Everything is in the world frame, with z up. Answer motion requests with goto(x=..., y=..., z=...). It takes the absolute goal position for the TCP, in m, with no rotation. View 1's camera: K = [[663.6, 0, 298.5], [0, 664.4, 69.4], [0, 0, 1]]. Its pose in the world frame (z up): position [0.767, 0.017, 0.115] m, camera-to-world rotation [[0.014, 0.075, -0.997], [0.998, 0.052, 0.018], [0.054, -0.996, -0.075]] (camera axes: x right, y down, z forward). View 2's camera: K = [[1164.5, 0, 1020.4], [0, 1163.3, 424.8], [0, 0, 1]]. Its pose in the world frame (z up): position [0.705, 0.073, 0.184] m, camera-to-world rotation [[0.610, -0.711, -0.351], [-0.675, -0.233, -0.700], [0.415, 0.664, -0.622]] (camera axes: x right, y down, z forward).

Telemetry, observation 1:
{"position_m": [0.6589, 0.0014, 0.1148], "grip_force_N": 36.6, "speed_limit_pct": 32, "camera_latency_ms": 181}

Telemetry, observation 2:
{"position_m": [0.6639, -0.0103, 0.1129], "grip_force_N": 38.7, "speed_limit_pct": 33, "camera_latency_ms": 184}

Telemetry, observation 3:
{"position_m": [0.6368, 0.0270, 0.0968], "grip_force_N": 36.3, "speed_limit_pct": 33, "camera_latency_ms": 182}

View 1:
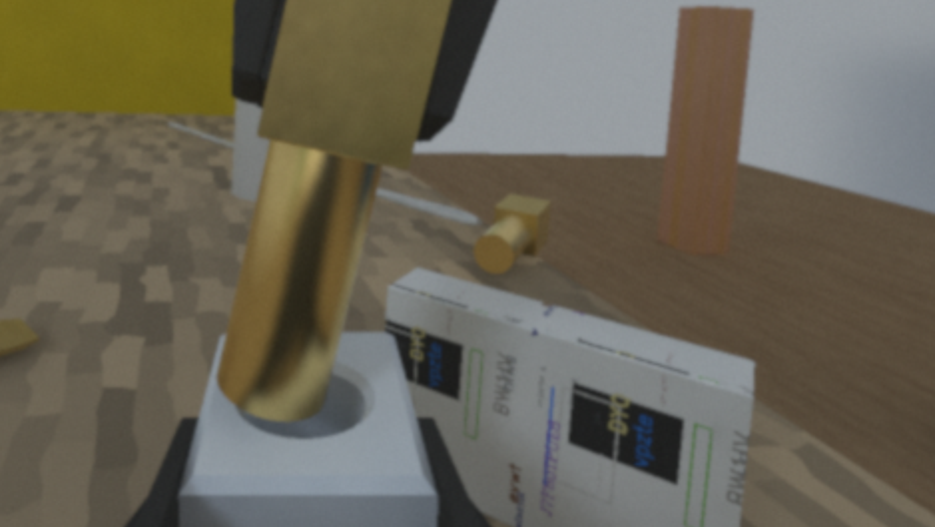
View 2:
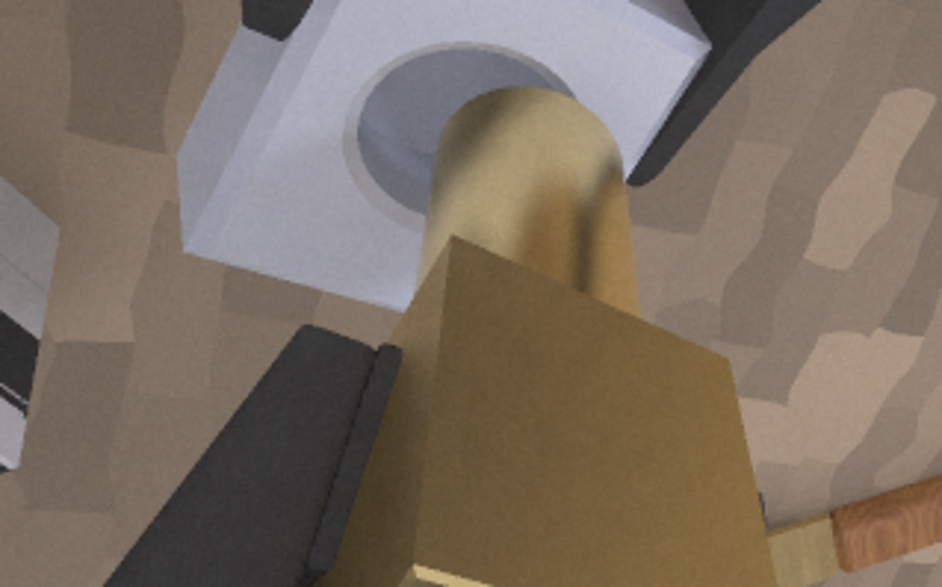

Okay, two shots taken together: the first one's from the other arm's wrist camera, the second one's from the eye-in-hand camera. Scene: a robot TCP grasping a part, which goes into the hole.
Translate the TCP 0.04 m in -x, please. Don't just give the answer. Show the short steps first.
Now at [0.6368, 0.0270, 0.0968]
Move by [-0.0400, 0.0000, 0.0000]
x: 0.6368 - 0.0400 = 0.5968
y: 0.0270 + 0.0000 = 0.0270
z: 0.0968 + 0.0000 = 0.0968
So: goto(x=0.5968, y=0.0270, z=0.0968)
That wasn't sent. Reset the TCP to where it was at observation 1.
goto(x=0.6589, y=0.0014, z=0.1148)
